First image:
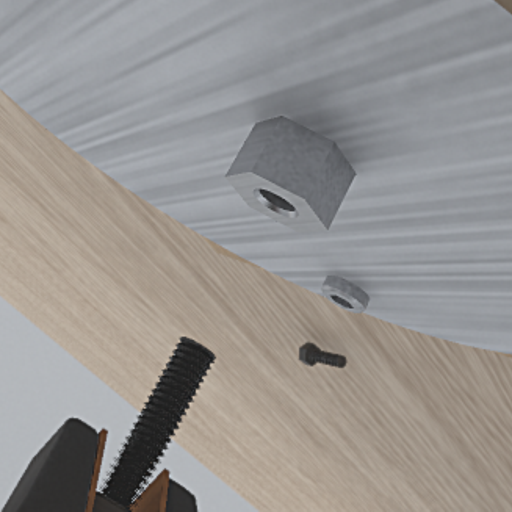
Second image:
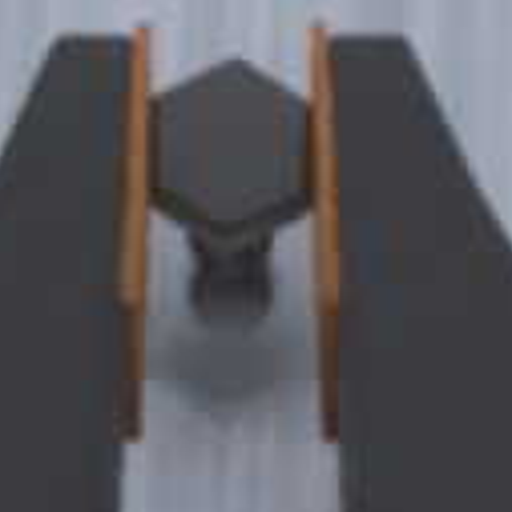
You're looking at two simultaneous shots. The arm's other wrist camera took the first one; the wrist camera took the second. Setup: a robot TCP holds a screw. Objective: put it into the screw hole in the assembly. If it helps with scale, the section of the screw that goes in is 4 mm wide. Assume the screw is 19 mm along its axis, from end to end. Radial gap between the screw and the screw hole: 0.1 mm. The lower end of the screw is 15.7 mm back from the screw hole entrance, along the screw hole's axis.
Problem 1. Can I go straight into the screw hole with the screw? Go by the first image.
Yes. It's lined up and straight, so guide it straight in.
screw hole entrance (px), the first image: [275, 203]
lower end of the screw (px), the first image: [198, 346]
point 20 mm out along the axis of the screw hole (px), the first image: [175, 389]
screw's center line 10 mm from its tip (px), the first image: [142, 450]
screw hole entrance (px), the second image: [230, 291]
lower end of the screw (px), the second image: [230, 235]
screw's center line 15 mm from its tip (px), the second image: [230, 165]
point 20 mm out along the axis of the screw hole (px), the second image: [230, 214]
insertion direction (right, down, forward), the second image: [0.00, 0.30, 0.95]
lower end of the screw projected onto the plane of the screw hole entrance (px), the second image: [230, 293]
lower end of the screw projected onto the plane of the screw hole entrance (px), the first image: [276, 203]
